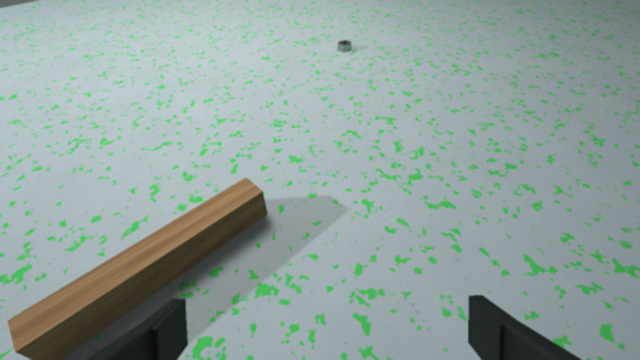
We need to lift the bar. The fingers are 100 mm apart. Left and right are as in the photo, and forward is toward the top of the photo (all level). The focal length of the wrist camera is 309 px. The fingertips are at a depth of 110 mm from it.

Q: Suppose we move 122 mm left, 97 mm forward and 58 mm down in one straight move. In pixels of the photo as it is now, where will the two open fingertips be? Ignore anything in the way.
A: (86, 217) and (224, 215)

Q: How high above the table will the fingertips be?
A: 17 mm

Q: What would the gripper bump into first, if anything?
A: The bar

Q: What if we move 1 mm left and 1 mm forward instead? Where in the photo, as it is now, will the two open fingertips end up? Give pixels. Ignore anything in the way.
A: (186, 318) and (465, 315)

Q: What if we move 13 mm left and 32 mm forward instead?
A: (181, 245) and (412, 242)

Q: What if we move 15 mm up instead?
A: (172, 303) and (482, 300)
